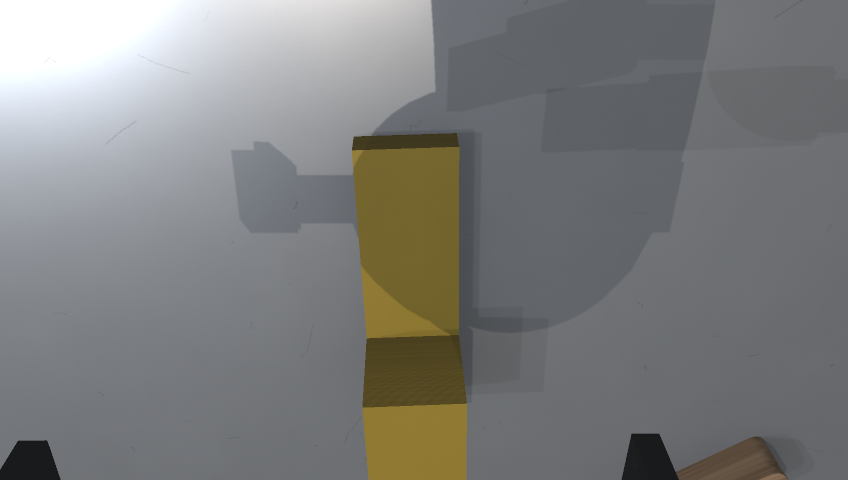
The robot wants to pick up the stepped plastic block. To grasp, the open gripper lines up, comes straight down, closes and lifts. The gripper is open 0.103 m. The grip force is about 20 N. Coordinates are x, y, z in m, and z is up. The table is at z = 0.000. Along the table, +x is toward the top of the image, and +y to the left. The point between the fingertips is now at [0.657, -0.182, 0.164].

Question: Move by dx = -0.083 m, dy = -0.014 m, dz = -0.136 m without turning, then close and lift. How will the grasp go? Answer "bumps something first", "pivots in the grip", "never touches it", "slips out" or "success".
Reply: success

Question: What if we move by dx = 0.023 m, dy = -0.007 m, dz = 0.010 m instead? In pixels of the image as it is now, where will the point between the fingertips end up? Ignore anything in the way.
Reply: [381, 423]

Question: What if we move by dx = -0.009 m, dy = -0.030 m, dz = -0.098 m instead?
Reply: [463, 246]

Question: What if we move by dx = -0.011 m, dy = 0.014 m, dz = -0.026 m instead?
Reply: [295, 423]

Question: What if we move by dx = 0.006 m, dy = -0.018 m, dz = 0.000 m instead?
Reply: [445, 449]
